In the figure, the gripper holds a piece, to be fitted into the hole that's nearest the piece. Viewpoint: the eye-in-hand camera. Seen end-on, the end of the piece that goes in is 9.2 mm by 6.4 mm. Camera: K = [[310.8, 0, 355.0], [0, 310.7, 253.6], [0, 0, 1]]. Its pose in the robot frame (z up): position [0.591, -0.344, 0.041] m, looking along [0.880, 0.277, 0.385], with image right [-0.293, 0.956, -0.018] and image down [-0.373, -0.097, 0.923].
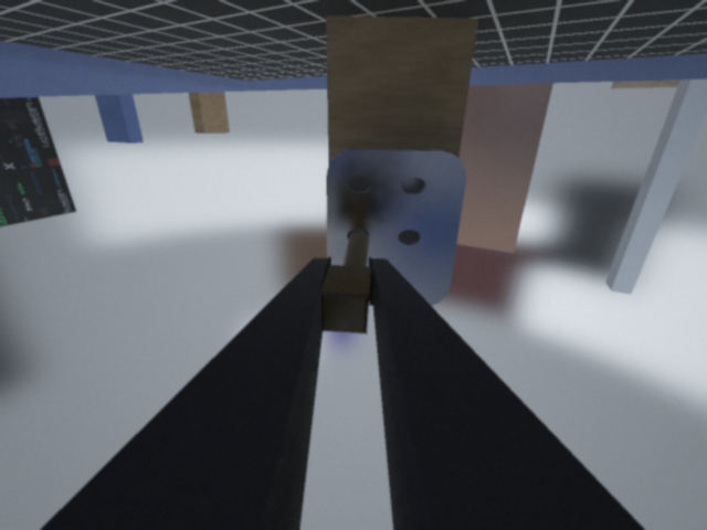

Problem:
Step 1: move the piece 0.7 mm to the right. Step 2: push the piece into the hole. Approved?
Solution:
Not yet. That move goes the wrong way. Swing the piece's tail end 4 degrees to the right, pivoting on its tip. Move the piece 0.7 mm to the left. Then guide it straight in.
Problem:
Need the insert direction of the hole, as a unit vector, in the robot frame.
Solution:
[0.95, 0.31, 0.00]
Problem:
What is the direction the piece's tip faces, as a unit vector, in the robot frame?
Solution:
[0.93, 0.37, 0.00]
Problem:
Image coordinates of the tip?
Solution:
(359, 238)
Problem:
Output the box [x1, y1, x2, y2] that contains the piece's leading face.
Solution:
[349, 231, 369, 244]
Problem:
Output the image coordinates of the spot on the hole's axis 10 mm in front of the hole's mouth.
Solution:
(357, 243)
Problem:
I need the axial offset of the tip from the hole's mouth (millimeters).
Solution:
3.3
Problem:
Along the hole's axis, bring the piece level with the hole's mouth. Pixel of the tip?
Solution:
(359, 236)
